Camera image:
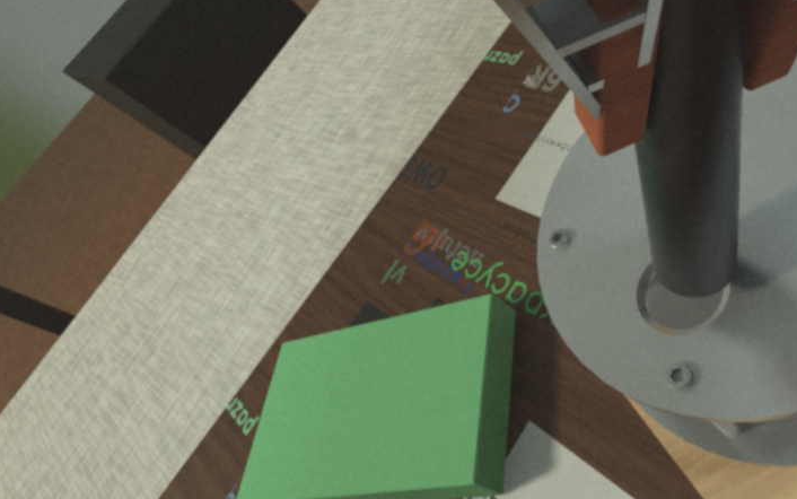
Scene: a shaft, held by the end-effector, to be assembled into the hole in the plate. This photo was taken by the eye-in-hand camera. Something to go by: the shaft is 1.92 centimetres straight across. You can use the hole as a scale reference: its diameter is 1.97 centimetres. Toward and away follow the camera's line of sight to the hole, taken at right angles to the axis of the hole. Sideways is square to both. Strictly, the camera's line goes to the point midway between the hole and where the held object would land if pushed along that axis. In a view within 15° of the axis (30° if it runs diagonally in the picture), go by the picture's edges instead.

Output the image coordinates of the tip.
[694, 261]
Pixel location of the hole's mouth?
[681, 289]
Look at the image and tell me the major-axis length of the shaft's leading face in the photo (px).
85
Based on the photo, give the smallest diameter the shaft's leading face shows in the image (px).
69
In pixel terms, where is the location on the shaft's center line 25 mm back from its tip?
[690, 192]
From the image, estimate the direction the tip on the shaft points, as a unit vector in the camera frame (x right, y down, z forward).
[0.21, 0.64, 0.74]
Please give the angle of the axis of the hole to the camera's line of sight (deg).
32
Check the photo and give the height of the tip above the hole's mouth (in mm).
7
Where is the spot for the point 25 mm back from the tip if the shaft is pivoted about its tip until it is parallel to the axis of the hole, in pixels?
[654, 205]
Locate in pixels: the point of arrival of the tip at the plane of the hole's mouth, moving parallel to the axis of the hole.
[704, 275]
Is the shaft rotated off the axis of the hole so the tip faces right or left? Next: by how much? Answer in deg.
17 deg left
